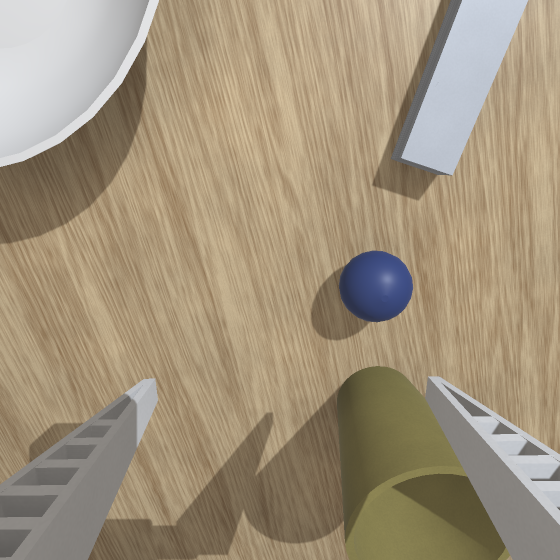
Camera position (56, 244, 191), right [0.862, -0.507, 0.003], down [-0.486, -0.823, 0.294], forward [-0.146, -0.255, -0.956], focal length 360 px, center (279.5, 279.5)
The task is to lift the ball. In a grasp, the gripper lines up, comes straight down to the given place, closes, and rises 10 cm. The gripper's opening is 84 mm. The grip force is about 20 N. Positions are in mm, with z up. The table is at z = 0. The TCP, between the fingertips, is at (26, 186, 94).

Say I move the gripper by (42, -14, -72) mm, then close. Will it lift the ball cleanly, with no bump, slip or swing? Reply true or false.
true

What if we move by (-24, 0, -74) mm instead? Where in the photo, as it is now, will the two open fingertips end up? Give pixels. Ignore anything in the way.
(165, 326) and (328, 325)

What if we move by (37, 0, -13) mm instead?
(260, 317) and (515, 315)

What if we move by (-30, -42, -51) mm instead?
(193, 419) and (364, 418)

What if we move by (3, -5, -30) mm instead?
(196, 351) and (409, 350)
